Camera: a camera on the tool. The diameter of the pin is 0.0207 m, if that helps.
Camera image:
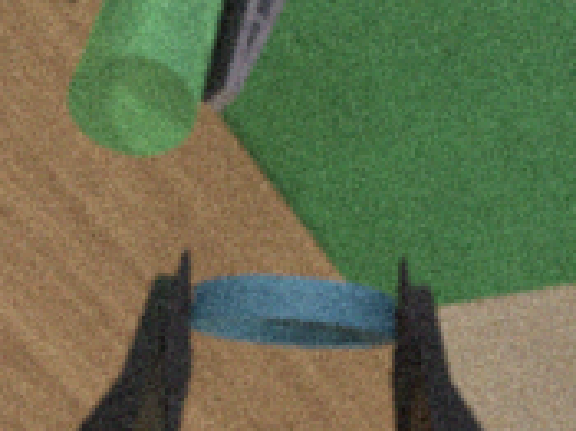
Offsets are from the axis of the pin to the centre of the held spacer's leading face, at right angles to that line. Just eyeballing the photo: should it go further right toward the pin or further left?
It should go further left.

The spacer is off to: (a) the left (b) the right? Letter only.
b

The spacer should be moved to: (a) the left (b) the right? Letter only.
a

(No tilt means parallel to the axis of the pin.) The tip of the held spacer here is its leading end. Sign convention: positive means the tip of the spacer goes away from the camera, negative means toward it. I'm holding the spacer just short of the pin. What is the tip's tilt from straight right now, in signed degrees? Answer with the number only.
-30.4

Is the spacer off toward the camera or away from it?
away

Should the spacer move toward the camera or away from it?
toward

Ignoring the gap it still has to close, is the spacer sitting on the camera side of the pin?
No

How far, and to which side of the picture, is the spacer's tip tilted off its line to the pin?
3.7° to the left
